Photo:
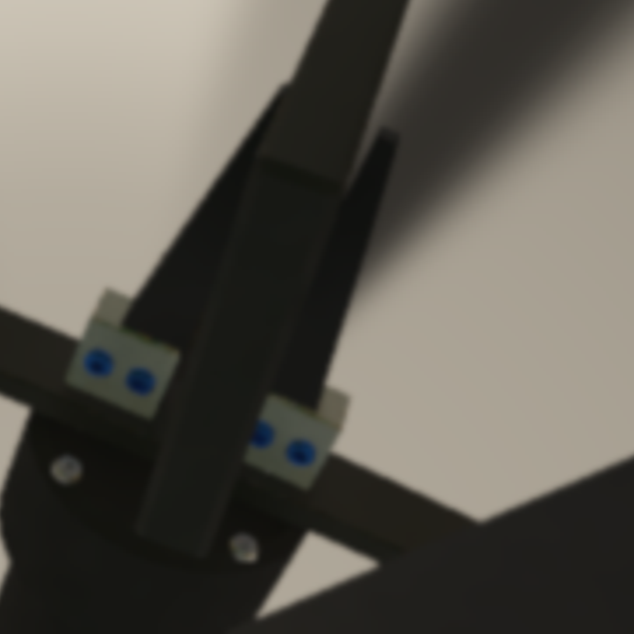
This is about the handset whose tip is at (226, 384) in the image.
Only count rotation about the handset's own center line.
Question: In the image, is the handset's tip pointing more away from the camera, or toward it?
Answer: toward
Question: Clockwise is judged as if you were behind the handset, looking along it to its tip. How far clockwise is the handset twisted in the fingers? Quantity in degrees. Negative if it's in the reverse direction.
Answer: 5
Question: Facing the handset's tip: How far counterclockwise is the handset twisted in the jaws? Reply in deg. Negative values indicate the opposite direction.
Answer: 5
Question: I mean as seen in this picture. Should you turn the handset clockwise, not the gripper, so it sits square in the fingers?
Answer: yes
